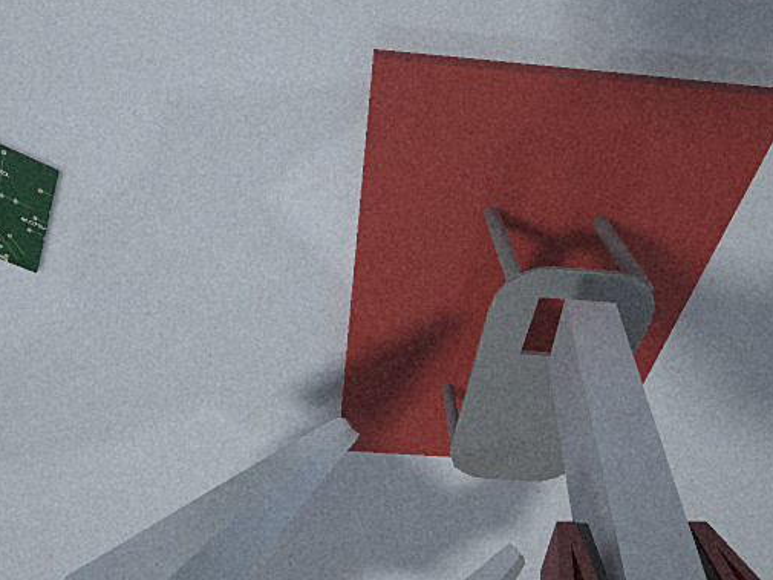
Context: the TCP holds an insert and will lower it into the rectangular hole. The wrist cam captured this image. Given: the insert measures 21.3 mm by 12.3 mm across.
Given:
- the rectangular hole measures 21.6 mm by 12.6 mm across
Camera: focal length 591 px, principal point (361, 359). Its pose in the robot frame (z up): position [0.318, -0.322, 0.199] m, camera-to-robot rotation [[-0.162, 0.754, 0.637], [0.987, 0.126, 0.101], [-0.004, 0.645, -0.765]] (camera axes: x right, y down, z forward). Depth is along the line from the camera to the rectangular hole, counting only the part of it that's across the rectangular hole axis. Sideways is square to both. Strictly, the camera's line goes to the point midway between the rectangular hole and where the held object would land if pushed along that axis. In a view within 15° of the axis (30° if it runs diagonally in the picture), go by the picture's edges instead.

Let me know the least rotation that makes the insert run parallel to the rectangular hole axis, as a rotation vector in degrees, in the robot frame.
[-8, -1, 0]

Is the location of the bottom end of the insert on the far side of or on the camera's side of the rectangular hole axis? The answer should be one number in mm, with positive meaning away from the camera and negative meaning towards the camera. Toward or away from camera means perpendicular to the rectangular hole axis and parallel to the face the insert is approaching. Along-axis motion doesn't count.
-10.7

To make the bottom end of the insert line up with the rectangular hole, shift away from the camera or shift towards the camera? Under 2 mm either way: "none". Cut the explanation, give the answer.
away

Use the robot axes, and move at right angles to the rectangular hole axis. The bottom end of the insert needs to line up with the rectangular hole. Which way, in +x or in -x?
+x

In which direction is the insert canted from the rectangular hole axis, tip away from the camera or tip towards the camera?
away

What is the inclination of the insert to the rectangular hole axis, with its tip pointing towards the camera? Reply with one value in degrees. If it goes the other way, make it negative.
-4.1

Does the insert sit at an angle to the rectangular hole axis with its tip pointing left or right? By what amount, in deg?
6.8 degrees right

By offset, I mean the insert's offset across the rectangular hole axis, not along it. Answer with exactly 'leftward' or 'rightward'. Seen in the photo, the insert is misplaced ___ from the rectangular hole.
rightward

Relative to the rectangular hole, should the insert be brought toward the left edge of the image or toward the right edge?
It should be brought toward the left edge.

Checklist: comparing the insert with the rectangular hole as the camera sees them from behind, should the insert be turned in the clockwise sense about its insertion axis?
Yes

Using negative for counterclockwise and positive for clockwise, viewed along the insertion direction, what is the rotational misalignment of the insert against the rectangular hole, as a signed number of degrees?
-5.0°

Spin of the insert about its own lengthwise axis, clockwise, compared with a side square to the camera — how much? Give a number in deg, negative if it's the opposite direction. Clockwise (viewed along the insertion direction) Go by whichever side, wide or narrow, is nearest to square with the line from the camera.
22.7

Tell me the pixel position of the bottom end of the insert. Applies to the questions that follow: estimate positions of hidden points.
(579, 332)

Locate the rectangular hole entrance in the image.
(549, 328)

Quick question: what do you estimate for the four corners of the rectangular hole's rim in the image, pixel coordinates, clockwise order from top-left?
(539, 297), (581, 300), (559, 356), (520, 354)

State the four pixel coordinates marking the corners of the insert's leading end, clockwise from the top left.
(567, 300), (610, 303), (591, 362), (552, 358)

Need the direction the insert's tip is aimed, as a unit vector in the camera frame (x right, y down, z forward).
[0.14, -0.64, 0.76]

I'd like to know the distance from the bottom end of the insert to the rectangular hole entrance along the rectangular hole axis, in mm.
18.7

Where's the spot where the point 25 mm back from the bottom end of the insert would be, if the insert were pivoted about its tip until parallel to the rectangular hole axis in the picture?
(609, 397)

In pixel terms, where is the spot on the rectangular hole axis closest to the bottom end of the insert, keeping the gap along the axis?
(565, 368)

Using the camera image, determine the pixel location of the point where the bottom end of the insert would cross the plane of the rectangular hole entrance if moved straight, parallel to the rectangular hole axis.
(561, 292)
